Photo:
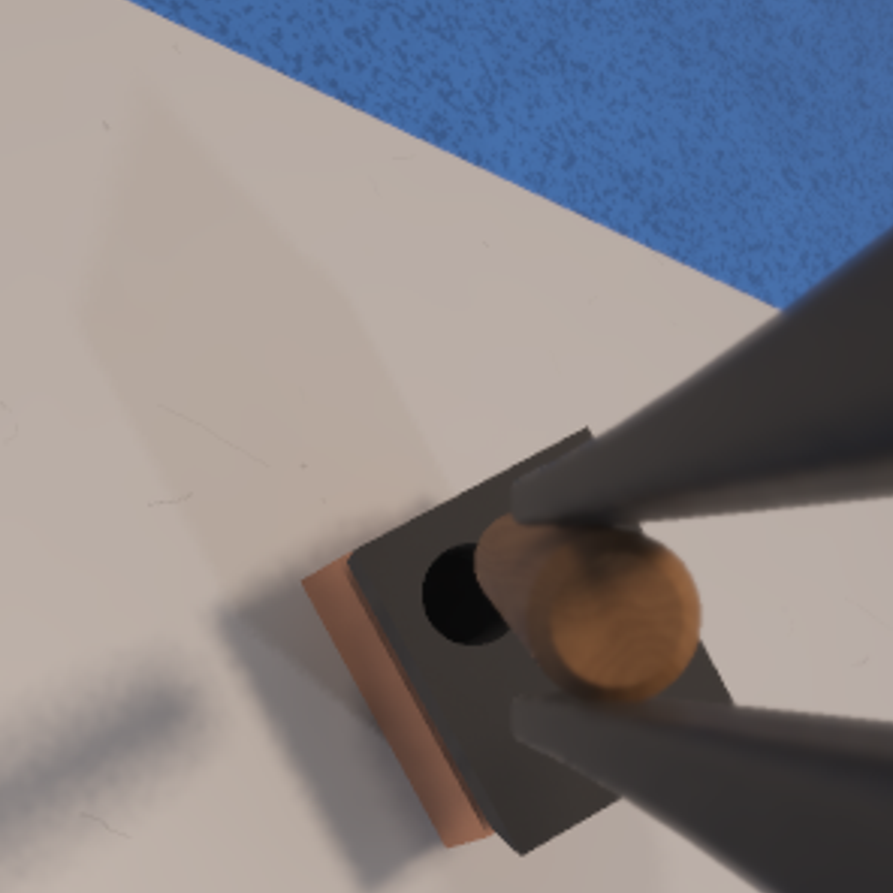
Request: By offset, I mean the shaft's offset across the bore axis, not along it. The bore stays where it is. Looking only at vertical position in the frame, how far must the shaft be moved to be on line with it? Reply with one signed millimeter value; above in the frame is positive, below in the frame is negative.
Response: -3.8 mm
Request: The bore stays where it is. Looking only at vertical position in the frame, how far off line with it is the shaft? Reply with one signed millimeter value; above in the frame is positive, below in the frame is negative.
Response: +3.8 mm
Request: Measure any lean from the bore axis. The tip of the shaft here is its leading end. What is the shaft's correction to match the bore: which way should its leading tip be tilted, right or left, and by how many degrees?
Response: Left, 5 degrees
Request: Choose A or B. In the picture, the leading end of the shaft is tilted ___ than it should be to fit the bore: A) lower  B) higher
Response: B
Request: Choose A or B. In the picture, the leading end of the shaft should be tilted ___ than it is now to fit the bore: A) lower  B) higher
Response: A
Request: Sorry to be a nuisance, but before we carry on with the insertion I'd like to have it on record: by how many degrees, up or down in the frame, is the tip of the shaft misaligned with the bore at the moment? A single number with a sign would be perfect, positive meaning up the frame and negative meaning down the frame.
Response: +7°
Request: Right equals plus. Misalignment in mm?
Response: 2.4 mm
